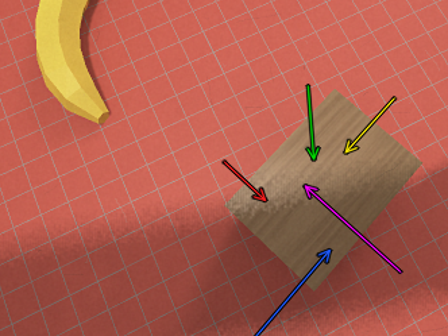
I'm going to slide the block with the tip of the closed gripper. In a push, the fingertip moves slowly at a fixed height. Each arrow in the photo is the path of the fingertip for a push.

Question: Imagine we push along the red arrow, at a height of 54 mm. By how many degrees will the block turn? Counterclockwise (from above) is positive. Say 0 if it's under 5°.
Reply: 19
